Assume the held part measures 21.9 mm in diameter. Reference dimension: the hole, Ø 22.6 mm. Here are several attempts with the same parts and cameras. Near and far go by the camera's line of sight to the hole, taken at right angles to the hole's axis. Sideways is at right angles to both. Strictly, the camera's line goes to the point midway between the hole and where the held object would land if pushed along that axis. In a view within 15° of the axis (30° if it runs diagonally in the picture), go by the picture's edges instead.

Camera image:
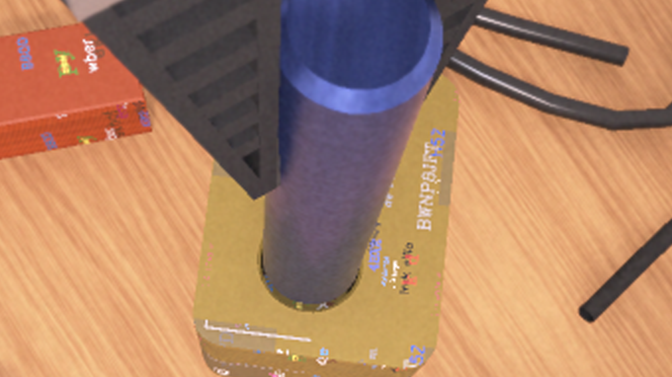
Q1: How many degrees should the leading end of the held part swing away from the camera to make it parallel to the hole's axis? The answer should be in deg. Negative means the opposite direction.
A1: 0.0

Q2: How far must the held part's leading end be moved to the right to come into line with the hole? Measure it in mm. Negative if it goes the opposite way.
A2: 0.0
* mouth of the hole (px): (310,260)
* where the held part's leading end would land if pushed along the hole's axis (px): (310,260)

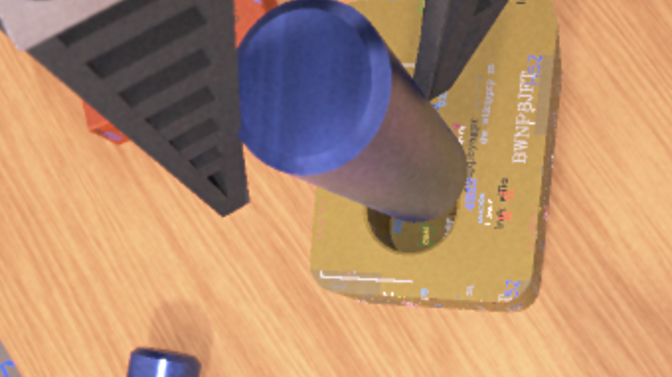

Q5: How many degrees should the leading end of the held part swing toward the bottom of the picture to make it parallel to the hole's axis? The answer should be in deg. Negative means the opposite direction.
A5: +5.4

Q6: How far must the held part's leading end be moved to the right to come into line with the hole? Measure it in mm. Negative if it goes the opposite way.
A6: -5.3
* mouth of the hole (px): (410,205)
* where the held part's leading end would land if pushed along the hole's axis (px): (432,189)

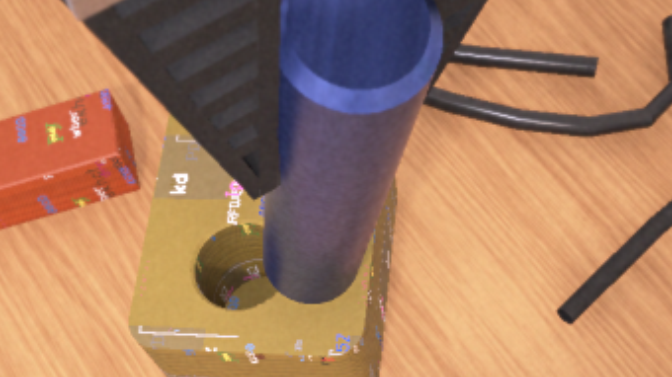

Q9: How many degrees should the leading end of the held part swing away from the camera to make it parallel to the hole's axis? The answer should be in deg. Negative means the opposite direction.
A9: -14.3

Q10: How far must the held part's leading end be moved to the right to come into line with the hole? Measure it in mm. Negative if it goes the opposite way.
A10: -15.3
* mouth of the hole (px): (240,264)
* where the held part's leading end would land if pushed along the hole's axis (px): (312,266)

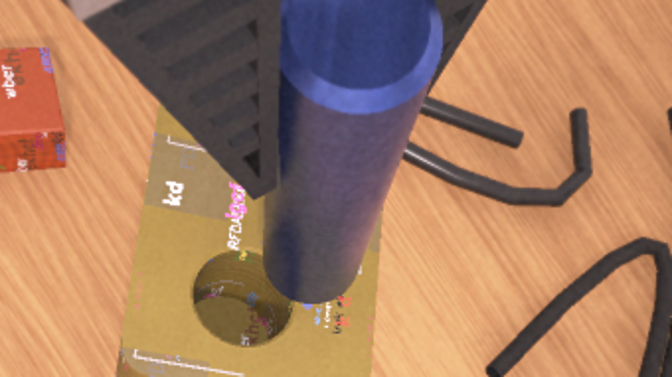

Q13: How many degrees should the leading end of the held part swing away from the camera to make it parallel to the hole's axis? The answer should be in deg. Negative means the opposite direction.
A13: -11.0

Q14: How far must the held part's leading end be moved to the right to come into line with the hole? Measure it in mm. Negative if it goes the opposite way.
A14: -9.2
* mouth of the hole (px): (244,295)
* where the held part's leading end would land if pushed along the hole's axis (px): (308,263)

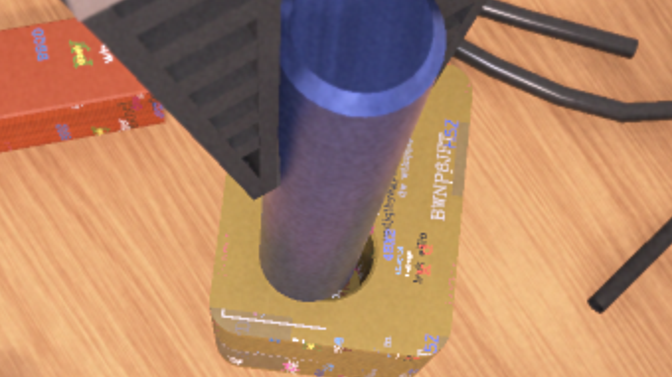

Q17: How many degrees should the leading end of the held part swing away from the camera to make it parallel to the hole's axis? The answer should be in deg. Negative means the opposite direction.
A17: -0.1

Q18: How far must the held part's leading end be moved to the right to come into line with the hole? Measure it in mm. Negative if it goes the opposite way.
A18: +3.7
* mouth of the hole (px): (325,250)
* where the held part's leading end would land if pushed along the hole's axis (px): (306,259)

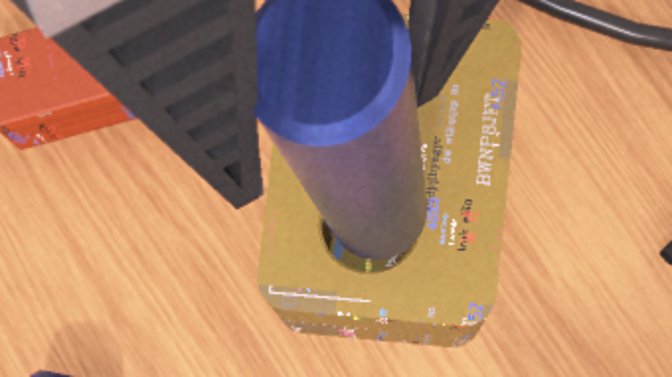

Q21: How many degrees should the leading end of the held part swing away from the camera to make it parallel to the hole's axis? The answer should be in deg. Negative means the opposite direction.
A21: -3.4

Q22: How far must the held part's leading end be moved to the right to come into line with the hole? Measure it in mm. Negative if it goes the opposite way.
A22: -2.2
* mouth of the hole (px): (369,222)
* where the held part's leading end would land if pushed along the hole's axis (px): (379,218)

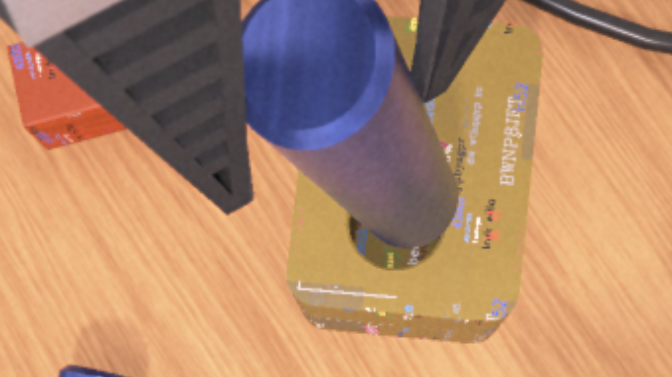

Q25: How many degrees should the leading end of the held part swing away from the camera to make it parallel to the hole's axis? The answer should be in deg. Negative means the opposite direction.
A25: -6.3

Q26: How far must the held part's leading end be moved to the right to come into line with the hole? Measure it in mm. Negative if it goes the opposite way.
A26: -3.0
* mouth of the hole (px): (396,220)
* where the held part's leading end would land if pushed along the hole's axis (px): (408,215)

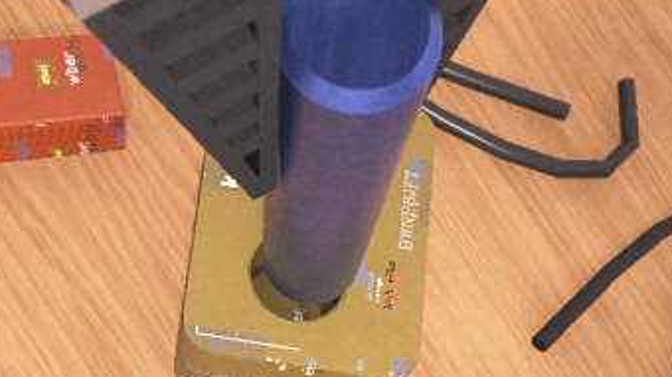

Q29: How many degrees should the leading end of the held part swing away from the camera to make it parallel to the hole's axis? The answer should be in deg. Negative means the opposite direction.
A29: -7.8

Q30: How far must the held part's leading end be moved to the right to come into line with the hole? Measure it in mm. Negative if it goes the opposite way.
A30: -1.0
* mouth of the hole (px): (299,273)
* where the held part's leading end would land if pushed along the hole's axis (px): (305,269)
